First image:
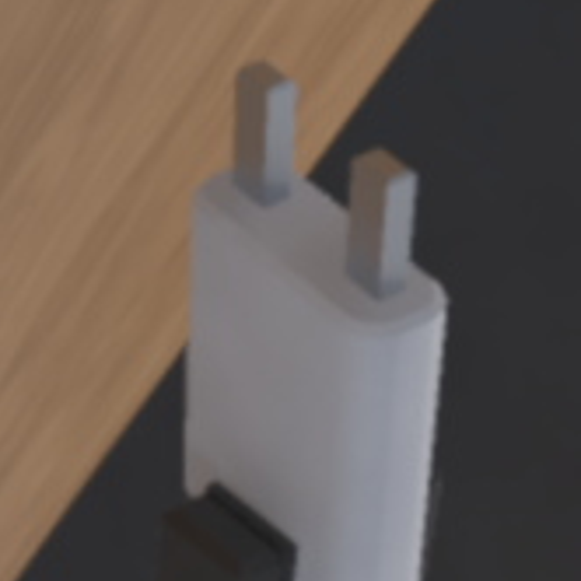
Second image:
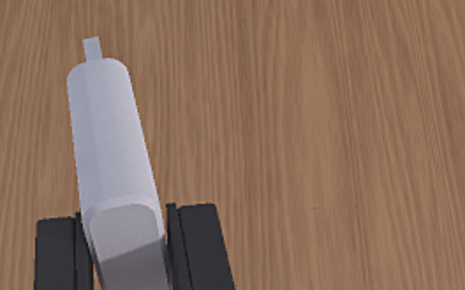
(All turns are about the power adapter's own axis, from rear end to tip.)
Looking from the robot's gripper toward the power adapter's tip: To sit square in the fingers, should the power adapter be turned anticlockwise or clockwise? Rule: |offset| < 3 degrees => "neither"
clockwise

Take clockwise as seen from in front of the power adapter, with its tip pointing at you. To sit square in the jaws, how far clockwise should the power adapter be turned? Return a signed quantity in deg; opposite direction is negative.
-5.0

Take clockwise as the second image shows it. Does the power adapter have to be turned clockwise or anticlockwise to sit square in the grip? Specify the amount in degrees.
clockwise, 5.0 degrees

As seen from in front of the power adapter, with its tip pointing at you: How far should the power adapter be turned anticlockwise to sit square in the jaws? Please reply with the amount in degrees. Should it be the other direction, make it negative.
5.0
